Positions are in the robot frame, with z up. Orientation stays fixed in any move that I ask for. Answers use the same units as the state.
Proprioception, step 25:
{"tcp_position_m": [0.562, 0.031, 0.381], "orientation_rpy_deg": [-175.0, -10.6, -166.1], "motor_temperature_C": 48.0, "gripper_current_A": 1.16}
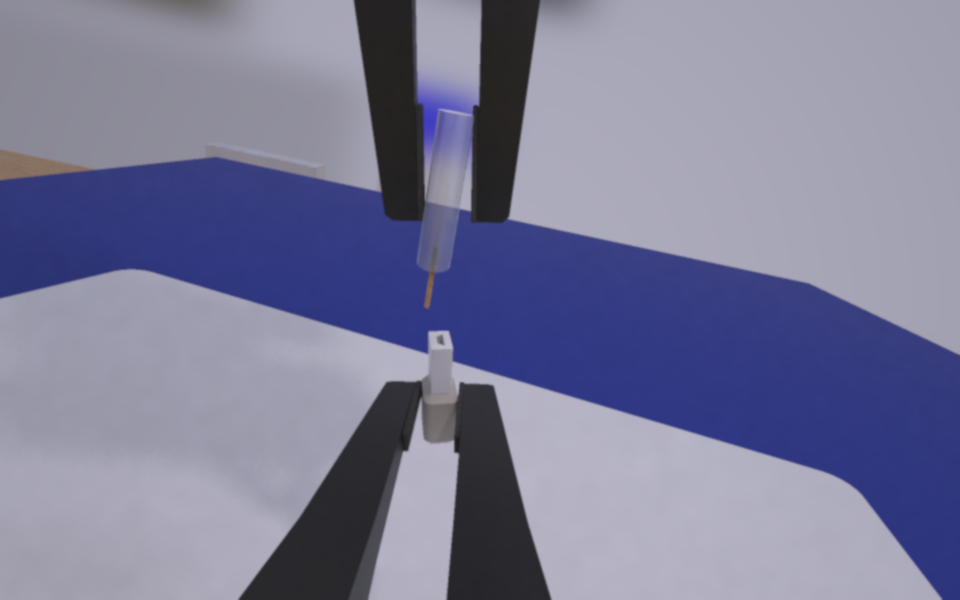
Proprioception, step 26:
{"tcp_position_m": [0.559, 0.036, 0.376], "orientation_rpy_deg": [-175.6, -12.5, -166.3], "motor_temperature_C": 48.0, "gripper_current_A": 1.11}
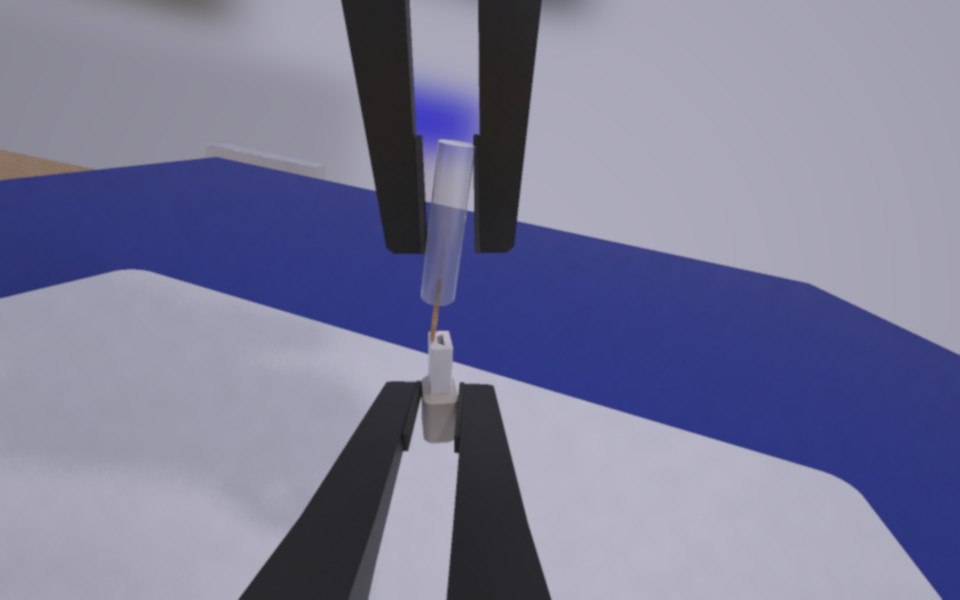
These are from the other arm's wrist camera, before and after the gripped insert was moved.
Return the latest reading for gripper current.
1.11 A
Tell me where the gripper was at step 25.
[0.562, 0.031, 0.381]
